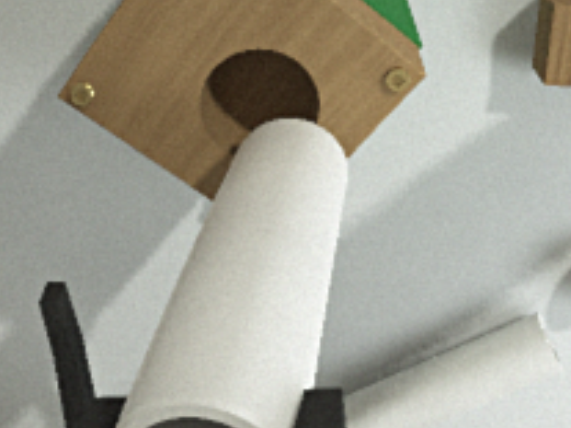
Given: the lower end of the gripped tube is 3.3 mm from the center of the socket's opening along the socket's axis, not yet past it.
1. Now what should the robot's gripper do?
Swing the gripped tube's tail end 5° to the right, pivoting on its tip. Move the gripped tube 11 mm to the left and 16 mm toward the viewer. Then guide it straight in.
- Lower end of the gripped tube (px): (290, 172)
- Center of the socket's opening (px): (259, 106)
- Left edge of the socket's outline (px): (199, 98)
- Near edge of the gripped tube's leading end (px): (300, 119)
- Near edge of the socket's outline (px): (268, 49)
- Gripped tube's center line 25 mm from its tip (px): (277, 212)
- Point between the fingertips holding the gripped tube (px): (218, 417)
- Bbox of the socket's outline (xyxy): [199, 49, 319, 161]
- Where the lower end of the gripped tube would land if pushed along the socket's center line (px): (291, 167)
